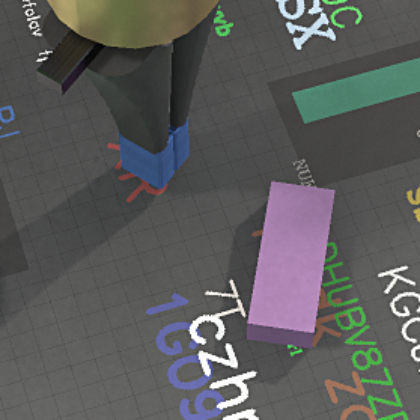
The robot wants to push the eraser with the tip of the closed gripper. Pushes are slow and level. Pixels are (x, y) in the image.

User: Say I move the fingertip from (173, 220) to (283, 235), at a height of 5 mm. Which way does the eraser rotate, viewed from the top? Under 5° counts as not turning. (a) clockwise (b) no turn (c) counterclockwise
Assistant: a
